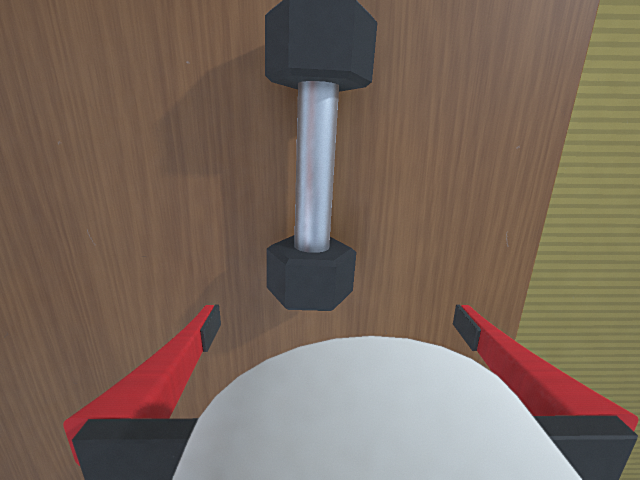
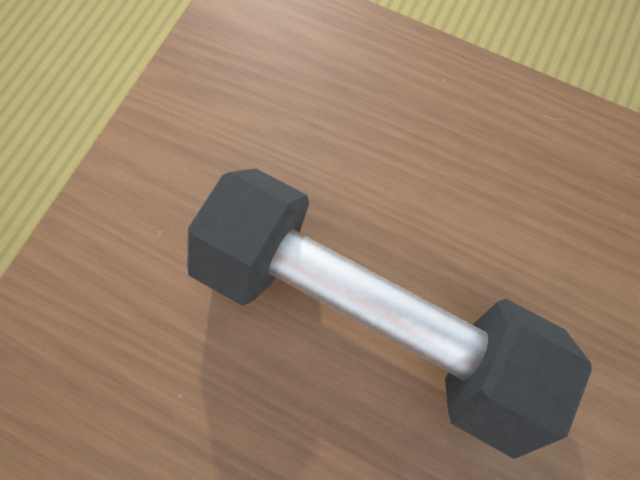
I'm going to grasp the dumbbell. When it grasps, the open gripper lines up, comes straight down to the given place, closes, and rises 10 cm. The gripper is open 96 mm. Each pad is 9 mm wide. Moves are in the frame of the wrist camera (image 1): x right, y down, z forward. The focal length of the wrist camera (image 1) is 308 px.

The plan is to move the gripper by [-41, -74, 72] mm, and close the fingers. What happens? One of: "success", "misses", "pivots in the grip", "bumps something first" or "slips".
success

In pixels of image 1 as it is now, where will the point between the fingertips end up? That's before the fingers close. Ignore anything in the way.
[268, 172]

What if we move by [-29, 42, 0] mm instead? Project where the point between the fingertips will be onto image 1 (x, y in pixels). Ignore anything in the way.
[266, 415]

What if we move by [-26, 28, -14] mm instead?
[269, 400]
